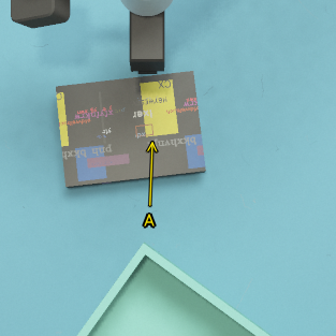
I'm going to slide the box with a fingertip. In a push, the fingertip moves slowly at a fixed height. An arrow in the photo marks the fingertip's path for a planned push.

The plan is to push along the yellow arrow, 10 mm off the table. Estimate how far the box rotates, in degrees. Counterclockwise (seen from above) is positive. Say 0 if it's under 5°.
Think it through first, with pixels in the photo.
The push goes from (150, 205) to (152, 142).
In the photo, it goes mostly up.
The center of mass is at (130, 129).
The push's line passes right of the center of mass.
Pushing up, right of the center of mass, turns it counterclockwise.
Answer: 17
